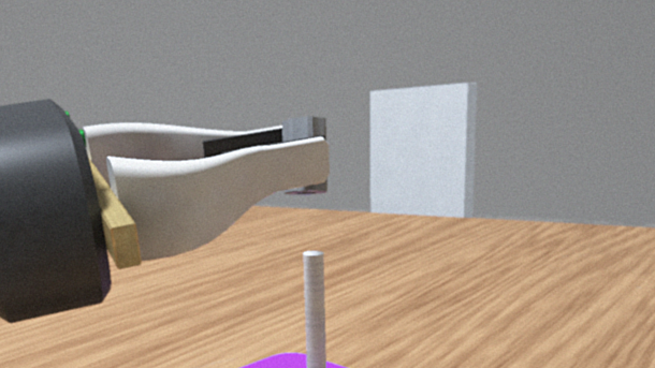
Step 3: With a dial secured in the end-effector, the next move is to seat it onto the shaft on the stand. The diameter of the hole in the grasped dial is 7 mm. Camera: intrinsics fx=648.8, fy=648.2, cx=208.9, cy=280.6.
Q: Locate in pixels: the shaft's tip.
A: x=313, y=253

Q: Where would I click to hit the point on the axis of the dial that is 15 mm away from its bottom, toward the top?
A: x=305, y=146

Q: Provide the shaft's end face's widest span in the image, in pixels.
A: 20

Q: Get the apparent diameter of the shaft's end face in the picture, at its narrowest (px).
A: 4

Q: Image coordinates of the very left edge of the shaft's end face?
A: x=303, y=253

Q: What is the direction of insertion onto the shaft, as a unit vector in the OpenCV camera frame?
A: [0.07, 0.97, 0.24]

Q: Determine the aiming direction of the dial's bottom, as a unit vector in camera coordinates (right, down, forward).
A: [0.03, 1.00, 0.05]

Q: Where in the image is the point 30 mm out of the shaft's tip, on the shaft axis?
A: x=311, y=161

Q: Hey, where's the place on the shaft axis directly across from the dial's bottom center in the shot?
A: x=311, y=193

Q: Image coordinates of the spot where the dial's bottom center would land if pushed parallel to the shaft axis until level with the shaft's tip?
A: x=307, y=251

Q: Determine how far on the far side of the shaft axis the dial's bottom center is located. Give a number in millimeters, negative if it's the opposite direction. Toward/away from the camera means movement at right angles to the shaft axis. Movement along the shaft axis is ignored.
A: 3

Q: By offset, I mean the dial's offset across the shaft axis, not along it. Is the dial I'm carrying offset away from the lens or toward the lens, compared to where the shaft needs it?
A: It's offset away from the lens.

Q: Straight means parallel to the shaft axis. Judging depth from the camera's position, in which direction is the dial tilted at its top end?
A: Away from the camera's position

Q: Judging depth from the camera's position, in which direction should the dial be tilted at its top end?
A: Toward the camera's position

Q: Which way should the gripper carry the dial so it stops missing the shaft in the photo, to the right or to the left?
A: It should carry it to the right.
